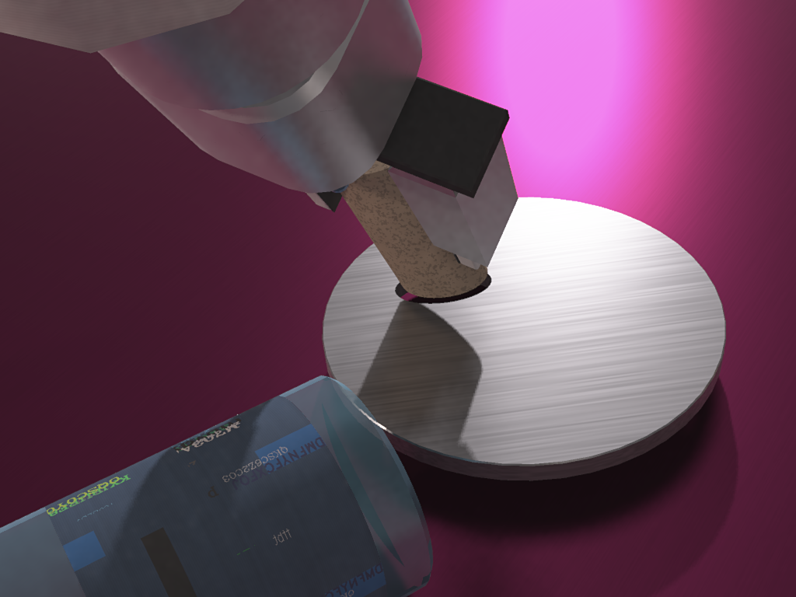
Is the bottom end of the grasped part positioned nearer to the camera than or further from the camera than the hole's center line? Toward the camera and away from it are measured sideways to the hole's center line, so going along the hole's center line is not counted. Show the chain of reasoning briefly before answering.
Tip at (445, 278), hole at (443, 284)
Gap along the axis ≈ 7.9 mm
Pushed straight in, it lands at (446, 296)
Its miss has a component of 11.6 px nearer to the camera
Scale that way ≈ 1.87 px/mm
Offset = 11.6 / 1.87 = 6.2 mm
=> nearer
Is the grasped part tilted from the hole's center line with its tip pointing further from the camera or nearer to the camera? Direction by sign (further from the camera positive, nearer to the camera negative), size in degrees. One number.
4
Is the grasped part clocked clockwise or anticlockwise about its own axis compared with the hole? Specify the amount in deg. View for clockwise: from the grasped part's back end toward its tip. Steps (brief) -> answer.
Across its tip, its midline runs from (407, 278) to (484, 278)
Matched to the hole, that would run from (404, 296) to (486, 260)
So it's rolled about 31° clockwise
=> 31° clockwise
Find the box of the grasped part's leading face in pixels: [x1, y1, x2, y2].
[405, 260, 486, 297]
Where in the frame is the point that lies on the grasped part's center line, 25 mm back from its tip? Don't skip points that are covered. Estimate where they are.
(413, 228)
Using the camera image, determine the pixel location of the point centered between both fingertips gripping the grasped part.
(401, 223)
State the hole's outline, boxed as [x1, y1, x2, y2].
[395, 266, 491, 303]
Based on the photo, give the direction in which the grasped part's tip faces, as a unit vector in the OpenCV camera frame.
[0.44, 0.64, 0.63]
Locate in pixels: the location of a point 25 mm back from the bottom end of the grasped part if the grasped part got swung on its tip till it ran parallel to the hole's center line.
(440, 219)
